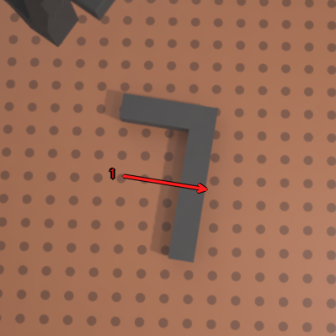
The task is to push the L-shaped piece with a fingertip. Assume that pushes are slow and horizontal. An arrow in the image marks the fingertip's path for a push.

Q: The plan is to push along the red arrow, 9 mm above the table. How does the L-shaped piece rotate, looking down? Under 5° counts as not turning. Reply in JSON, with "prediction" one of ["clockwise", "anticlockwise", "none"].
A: {"prediction": "anticlockwise"}
